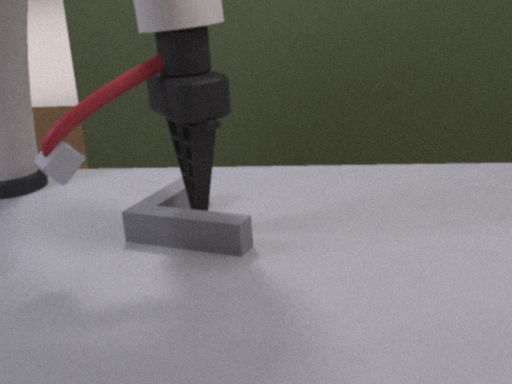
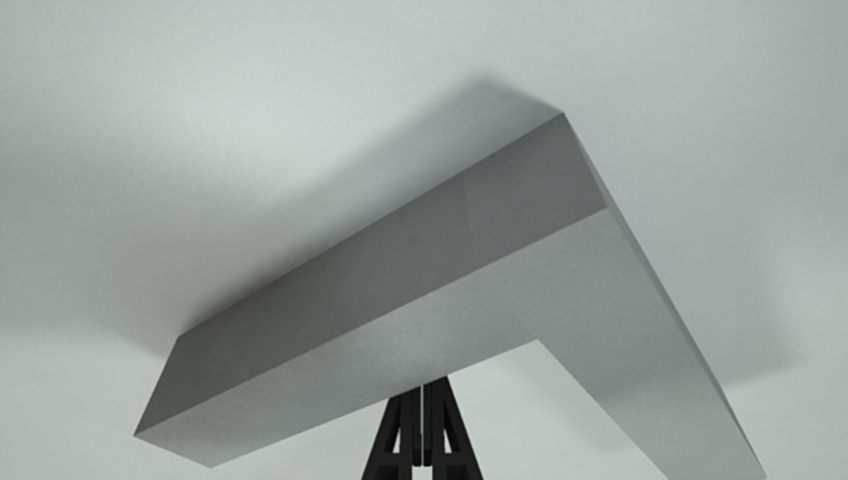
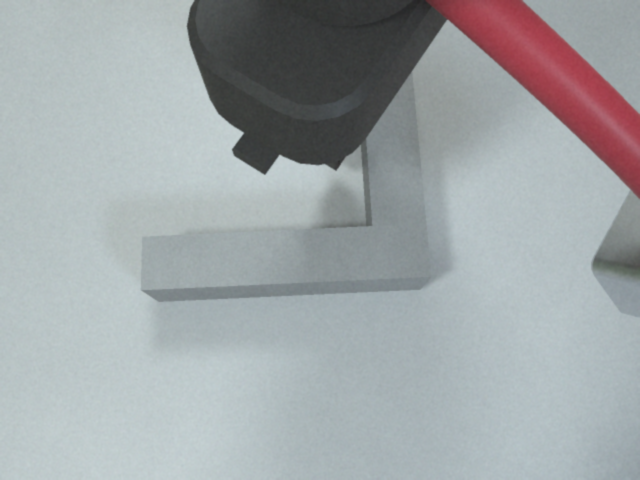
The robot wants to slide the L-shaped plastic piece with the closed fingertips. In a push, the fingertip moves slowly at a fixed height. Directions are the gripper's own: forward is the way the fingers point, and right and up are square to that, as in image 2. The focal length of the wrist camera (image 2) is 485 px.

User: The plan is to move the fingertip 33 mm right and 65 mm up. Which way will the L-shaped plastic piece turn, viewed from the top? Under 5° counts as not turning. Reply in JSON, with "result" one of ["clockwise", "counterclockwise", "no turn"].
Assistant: {"result": "clockwise"}

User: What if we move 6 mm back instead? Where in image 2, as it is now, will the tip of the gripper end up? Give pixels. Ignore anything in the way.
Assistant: [422, 407]
